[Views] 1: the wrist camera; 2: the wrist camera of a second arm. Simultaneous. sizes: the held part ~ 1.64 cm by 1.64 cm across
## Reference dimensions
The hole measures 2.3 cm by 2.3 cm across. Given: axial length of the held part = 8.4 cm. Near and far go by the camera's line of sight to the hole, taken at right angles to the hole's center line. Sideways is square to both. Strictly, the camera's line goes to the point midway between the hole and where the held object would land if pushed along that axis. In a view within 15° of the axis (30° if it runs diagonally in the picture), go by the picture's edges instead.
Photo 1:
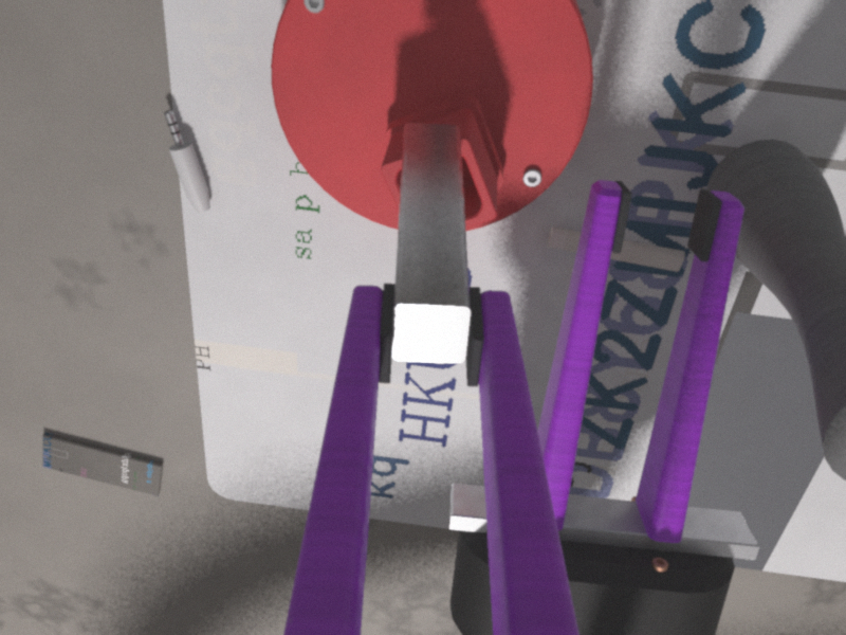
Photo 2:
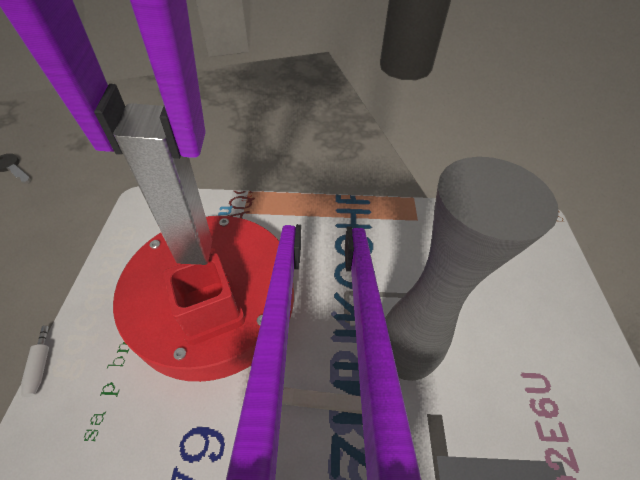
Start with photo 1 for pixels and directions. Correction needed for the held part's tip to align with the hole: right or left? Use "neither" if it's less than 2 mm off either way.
Right
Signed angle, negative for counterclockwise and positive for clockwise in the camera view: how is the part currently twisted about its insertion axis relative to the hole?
24°
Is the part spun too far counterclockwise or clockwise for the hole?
Clockwise
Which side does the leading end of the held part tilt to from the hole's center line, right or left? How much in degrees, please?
Left, 5°
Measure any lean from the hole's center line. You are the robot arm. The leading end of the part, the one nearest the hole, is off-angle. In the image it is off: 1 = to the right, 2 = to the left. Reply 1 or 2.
2
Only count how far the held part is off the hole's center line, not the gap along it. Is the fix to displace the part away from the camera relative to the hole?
Yes
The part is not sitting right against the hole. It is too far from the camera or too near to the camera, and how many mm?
Too near to the camera, by 16 mm.
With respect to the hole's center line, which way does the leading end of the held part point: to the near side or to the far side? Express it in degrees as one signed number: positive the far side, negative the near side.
-4
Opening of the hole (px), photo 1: (439, 192)
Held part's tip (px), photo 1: (430, 149)
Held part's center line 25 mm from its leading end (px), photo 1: (430, 192)
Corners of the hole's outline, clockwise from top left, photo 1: (391, 171), (460, 148), (485, 212), (419, 233)
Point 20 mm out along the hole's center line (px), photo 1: (434, 222)
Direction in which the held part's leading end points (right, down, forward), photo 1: [0.01, -0.64, 0.77]
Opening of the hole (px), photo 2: (196, 282)
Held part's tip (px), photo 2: (194, 250)
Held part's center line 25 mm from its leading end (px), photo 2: (184, 223)
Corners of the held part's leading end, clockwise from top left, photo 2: (181, 236), (212, 238), (207, 265), (175, 263)
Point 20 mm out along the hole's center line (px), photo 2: (185, 260)
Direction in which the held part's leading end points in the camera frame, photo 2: [-0.10, 0.54, 0.84]
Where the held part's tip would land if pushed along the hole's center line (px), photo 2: (196, 256)
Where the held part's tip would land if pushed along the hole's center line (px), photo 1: (432, 142)
